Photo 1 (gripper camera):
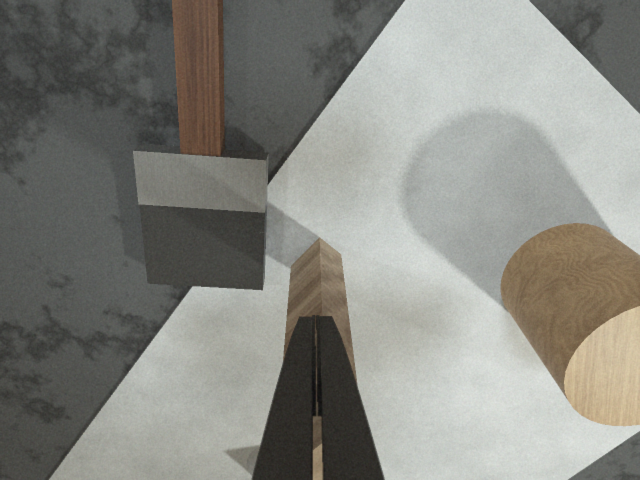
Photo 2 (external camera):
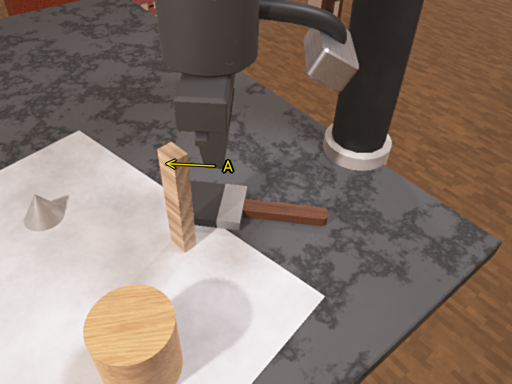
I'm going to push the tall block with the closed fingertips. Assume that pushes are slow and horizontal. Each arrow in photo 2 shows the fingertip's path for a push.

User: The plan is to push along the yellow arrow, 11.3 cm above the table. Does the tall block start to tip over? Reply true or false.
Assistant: true

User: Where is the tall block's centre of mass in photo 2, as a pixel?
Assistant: [178, 201]
